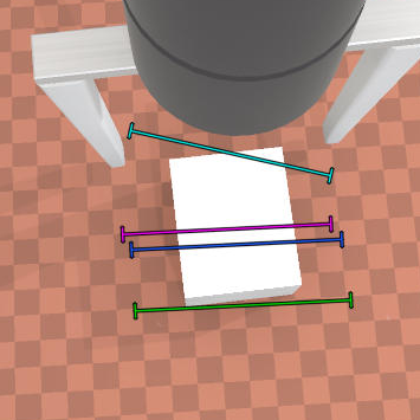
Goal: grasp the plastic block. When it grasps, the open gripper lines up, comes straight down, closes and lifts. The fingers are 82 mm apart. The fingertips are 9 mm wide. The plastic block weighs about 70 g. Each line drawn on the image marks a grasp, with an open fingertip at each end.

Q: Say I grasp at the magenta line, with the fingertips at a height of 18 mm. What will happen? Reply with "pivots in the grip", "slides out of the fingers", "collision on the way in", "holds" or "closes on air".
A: holds
